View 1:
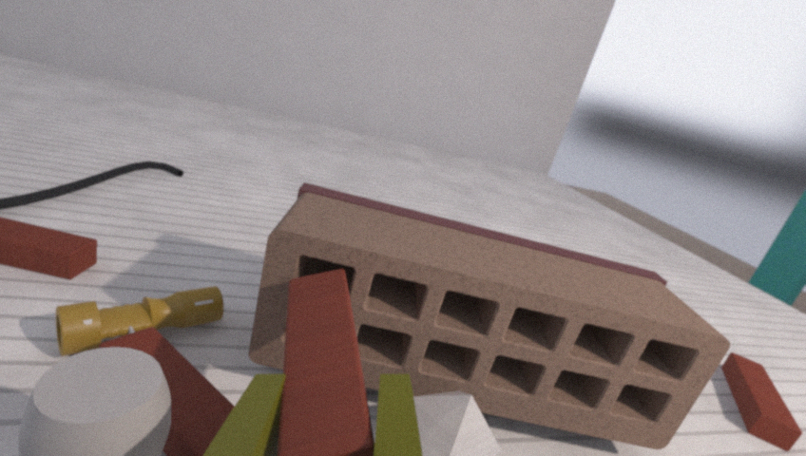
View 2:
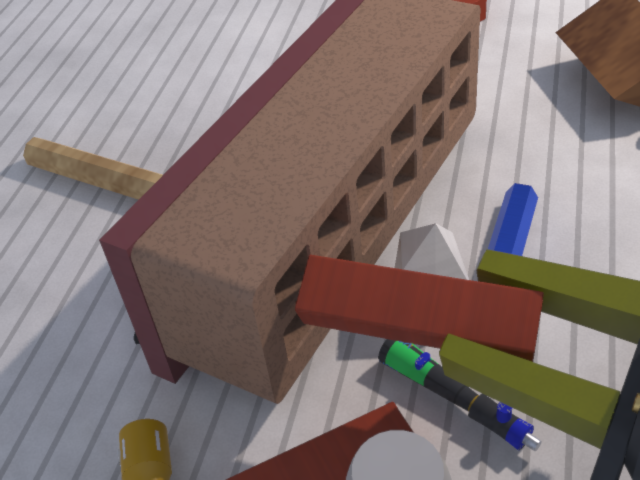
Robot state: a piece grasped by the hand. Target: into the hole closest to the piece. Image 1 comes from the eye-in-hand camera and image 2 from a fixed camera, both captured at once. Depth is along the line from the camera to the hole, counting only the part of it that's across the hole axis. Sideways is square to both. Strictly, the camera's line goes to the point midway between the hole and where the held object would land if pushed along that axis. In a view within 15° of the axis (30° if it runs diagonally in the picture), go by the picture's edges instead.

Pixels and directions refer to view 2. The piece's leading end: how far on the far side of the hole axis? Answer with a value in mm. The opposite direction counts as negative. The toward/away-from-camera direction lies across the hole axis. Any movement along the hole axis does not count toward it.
1.5
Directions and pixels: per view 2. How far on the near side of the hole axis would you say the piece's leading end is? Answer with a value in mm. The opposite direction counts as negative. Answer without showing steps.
-1.5
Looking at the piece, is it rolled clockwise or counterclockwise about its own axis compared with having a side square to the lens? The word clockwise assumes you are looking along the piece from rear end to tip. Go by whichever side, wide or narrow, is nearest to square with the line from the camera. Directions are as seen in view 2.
Clockwise
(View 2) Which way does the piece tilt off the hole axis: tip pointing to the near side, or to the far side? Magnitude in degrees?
Near side, 7.6°
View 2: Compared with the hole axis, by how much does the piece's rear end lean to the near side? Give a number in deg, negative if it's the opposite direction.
-7.6
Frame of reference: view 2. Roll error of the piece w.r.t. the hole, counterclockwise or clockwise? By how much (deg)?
Counterclockwise, 21.8°
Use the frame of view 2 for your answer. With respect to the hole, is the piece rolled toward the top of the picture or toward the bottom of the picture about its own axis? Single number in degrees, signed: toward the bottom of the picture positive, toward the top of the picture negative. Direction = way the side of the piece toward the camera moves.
21.8
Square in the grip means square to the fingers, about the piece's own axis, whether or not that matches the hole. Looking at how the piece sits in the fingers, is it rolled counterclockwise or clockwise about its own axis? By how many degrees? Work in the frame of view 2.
Counterclockwise, 6.6°
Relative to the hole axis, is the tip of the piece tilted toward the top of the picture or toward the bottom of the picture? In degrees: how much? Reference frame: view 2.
Down, 9.7°
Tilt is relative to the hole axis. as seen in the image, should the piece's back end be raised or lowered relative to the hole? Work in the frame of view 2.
it should be lowered.
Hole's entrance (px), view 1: (323, 280)
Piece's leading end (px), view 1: (320, 290)
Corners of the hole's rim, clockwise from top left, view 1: (299, 255), (355, 268), (346, 304), (292, 292)
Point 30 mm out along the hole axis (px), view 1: (305, 329)
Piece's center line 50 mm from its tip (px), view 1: (326, 399)
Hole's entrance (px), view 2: (294, 281)
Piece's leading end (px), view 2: (306, 289)
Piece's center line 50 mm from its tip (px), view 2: (464, 316)
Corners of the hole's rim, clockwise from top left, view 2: (307, 244), (312, 276), (281, 318), (275, 287)
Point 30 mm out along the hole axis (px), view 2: (380, 312)
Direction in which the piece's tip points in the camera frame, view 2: [-0.95, -0.15, 0.27]
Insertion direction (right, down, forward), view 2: [-0.87, -0.29, 0.41]
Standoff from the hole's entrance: 4.0 mm
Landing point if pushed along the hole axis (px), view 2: (295, 285)
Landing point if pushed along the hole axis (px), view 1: (322, 285)
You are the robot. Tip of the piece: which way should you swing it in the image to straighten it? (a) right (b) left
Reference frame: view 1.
a
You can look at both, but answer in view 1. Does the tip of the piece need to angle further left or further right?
Further right
